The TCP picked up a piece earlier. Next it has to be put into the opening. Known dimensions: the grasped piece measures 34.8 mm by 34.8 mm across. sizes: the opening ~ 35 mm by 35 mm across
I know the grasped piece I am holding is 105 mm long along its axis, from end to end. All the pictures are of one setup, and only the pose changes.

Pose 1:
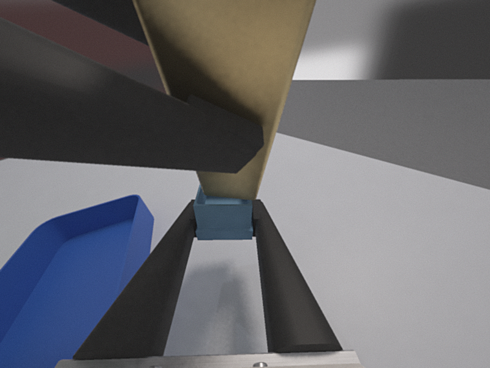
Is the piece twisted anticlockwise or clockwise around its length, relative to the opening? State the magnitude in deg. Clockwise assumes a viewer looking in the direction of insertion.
clockwise, 6 deg

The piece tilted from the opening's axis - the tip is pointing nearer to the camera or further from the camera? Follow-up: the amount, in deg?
further, 26 deg

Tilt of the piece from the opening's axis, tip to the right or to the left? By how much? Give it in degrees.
0 deg

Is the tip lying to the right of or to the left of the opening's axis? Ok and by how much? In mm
right, 6 mm

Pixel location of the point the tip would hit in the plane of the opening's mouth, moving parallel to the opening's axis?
[233, 187]

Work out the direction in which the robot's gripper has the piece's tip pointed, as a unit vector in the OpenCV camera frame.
[-0.06, 0.45, 0.89]

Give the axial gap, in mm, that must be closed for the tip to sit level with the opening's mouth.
11 mm

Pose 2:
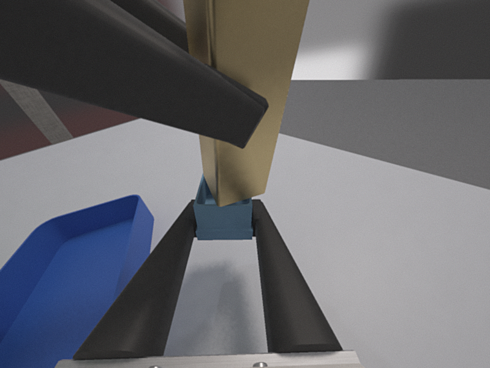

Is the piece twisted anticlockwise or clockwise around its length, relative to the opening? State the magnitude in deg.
anticlockwise, 23 deg

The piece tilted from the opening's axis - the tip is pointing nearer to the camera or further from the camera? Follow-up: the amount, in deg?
further, 8 deg

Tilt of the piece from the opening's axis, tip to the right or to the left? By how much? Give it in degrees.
left, 2 deg

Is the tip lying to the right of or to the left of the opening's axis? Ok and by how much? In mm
right, 6 mm

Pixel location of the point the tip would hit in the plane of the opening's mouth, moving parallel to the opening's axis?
[233, 188]

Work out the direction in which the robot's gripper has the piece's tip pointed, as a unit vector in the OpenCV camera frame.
[-0.08, 0.71, 0.70]

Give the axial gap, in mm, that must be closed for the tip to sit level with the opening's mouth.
4 mm

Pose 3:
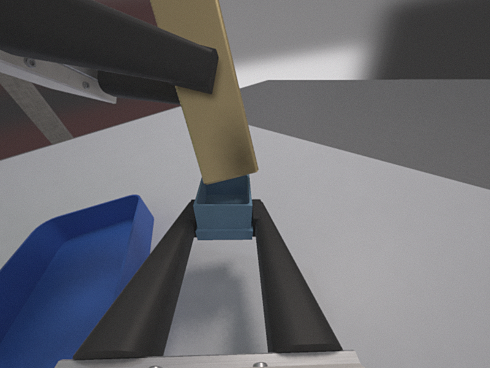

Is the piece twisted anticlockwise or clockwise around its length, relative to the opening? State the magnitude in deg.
0 deg

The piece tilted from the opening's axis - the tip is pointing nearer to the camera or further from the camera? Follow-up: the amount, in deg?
nearer, 28 deg

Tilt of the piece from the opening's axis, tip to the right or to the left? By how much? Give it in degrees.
right, 13 deg

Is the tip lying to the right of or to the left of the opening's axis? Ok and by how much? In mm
right, 7 mm

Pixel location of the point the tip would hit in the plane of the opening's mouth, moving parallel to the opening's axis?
[233, 187]

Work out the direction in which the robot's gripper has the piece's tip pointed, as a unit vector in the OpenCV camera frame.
[0.24, 0.96, 0.17]

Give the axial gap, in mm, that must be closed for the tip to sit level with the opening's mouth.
11 mm

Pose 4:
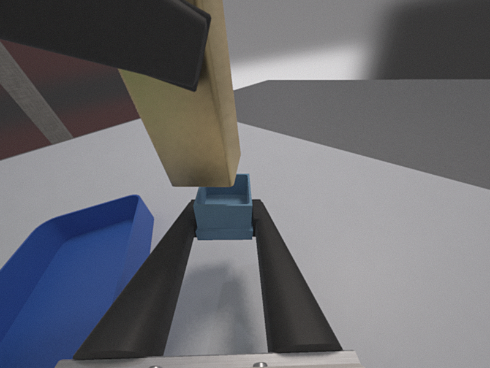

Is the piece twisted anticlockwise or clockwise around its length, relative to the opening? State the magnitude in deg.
clockwise, 8 deg

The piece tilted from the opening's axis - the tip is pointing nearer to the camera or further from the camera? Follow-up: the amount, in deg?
further, 2 deg

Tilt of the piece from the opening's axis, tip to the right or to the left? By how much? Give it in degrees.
right, 7 deg

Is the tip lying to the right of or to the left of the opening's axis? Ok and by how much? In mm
left, 9 mm

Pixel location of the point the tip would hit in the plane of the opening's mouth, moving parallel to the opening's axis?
[212, 197]

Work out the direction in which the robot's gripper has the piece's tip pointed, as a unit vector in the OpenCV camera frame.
[0.09, 0.76, 0.64]

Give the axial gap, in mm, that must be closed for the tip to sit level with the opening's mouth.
22 mm

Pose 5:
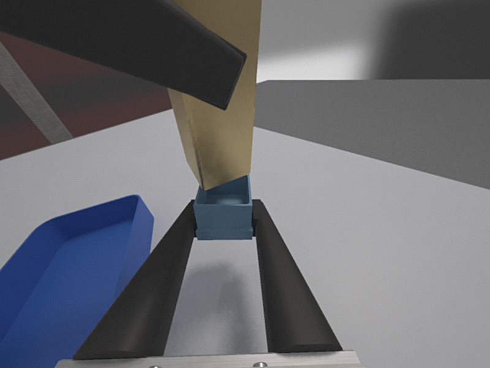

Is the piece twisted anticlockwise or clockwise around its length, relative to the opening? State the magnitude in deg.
anticlockwise, 29 deg

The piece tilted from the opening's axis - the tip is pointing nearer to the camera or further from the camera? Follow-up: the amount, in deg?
further, 9 deg

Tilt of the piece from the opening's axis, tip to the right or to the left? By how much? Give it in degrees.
right, 1 deg

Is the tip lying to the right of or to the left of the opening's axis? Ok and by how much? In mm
left, 4 mm

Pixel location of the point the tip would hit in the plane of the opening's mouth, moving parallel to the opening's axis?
[219, 183]

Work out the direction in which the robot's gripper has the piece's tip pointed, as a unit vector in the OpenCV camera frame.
[-0.03, 0.69, 0.72]

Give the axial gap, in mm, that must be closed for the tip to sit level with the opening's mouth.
14 mm

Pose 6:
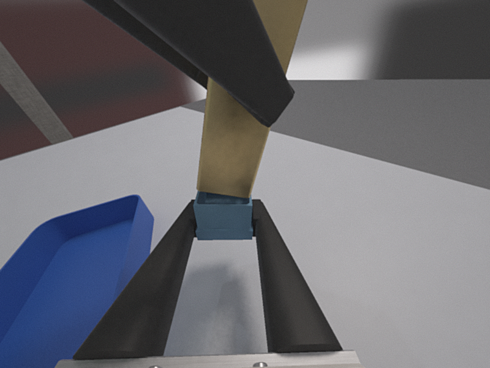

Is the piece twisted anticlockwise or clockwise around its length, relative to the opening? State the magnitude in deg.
anticlockwise, 2 deg

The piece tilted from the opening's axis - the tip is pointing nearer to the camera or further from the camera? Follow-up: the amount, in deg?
nearer, 5 deg

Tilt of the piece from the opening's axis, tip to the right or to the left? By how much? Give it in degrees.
left, 12 deg

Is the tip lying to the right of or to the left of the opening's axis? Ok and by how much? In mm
0 mm

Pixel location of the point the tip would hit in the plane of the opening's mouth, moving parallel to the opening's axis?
[224, 187]

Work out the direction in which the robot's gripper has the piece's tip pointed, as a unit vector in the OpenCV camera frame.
[-0.22, 0.84, 0.49]

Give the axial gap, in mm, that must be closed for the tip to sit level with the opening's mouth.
5 mm

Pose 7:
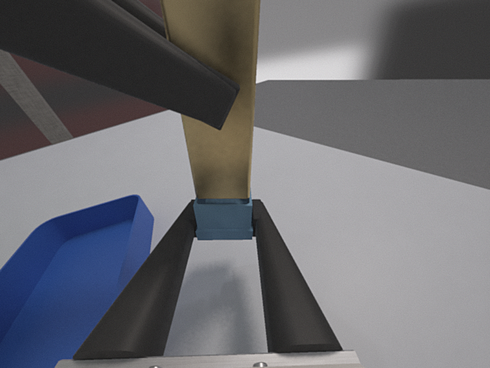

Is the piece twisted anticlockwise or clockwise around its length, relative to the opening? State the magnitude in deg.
0 deg

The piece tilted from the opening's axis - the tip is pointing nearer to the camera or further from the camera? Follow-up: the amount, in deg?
0 deg

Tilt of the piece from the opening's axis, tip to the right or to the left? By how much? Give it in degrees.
0 deg

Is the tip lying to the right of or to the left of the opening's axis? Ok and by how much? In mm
0 mm

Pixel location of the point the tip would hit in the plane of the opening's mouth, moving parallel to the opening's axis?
[224, 187]

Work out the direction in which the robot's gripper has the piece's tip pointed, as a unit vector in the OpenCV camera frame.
[-0.02, 0.80, 0.60]

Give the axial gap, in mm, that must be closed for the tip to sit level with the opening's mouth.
4 mm
